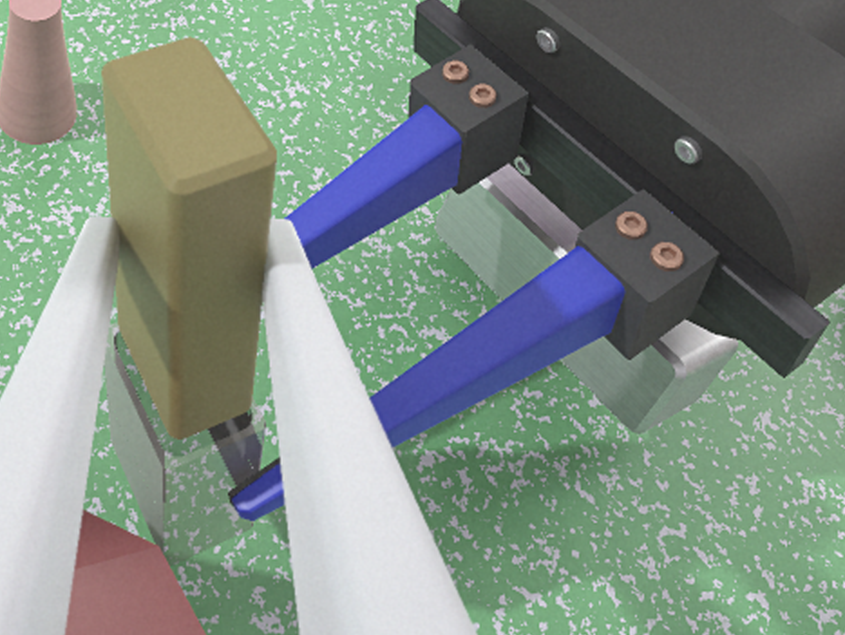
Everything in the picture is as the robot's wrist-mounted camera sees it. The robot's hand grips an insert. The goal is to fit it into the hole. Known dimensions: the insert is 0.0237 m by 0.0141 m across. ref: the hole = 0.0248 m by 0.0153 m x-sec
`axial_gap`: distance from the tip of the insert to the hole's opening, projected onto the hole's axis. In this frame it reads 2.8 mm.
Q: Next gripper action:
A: It's lined up and straight, so slide it straight in.
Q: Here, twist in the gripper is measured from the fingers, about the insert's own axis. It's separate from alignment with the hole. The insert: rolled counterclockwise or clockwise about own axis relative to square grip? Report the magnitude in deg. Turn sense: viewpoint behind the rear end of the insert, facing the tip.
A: counterclockwise, 25°
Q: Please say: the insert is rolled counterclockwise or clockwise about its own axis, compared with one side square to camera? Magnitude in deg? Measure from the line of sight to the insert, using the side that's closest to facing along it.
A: counterclockwise, 25°
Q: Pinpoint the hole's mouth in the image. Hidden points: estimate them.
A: (181, 376)
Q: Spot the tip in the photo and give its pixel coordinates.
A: (183, 366)
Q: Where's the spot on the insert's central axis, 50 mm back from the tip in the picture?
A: (185, 161)
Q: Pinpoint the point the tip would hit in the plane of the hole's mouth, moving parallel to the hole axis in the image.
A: (183, 375)
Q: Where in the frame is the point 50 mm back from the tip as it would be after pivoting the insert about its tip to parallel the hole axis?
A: (186, 161)
